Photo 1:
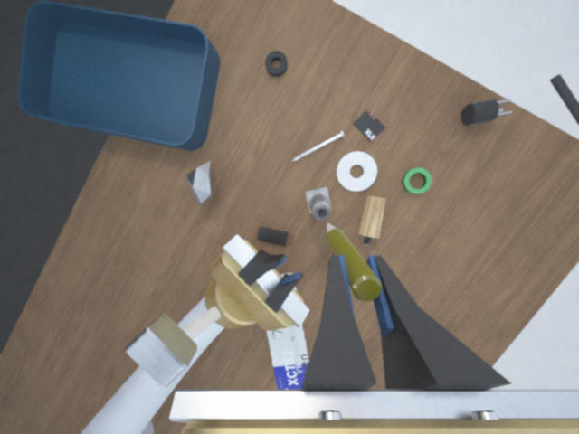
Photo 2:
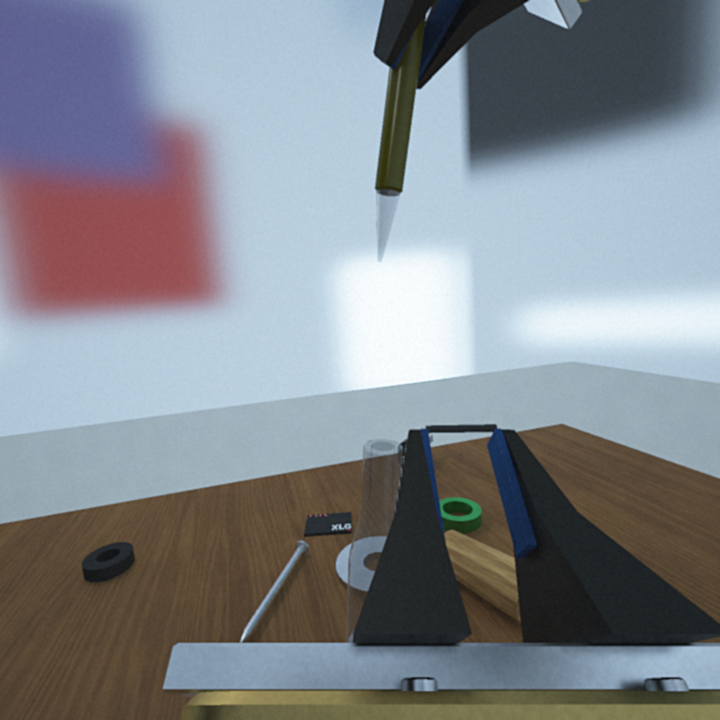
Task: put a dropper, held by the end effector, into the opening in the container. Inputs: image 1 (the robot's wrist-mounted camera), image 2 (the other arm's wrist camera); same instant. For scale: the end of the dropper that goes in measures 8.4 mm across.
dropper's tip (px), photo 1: (328, 224)
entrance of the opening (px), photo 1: (322, 213)
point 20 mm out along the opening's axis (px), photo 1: (323, 217)
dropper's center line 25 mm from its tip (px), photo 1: (335, 237)
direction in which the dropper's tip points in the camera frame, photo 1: [0.00, -0.23, 0.97]
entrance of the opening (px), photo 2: (382, 446)
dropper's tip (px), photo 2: (379, 262)
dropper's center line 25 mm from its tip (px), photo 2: (388, 187)
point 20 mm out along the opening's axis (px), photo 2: (384, 394)
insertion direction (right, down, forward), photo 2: [-0.02, 0.98, 0.20]
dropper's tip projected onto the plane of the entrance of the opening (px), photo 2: (373, 442)
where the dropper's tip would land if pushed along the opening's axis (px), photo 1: (322, 208)
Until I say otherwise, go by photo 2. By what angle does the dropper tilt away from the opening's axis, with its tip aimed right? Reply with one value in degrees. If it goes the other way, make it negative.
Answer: -6
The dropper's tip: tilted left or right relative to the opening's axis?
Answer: left
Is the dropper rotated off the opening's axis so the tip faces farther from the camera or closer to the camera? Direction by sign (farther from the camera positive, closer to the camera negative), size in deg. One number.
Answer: -2
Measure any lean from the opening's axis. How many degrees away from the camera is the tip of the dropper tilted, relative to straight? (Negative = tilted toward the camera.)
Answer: -2°
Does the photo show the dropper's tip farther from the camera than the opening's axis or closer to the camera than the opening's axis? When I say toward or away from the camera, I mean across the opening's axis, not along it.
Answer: farther
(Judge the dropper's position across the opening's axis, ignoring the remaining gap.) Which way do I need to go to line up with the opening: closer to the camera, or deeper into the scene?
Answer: Closer to the camera.
